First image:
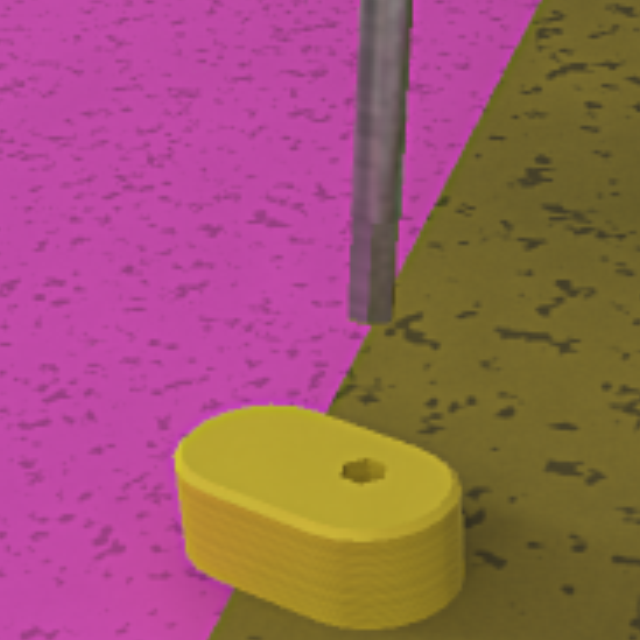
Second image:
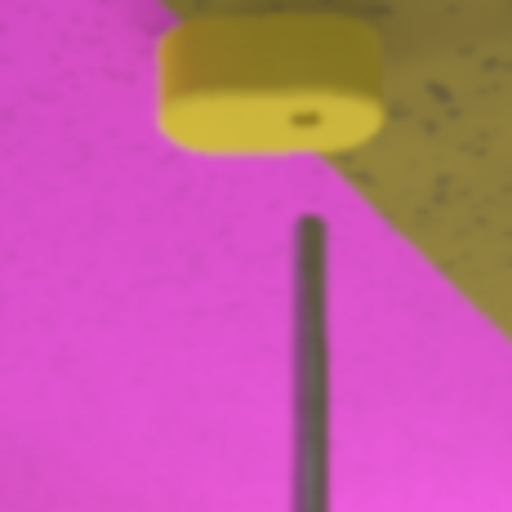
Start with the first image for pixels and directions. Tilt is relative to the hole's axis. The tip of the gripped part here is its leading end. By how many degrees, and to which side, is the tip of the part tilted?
6° to the left
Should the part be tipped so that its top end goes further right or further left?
left
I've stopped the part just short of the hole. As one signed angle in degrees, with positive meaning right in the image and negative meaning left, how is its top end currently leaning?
6°
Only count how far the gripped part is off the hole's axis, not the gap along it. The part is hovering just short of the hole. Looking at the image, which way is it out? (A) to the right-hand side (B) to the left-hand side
A
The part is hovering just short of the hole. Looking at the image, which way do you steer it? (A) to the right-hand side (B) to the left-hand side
B
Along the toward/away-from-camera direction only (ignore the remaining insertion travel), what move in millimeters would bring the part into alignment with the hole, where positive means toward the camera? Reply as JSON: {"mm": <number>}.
{"mm": 2.1}
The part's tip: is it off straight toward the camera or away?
Toward, by 10°.
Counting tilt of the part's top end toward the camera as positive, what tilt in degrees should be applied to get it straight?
10°
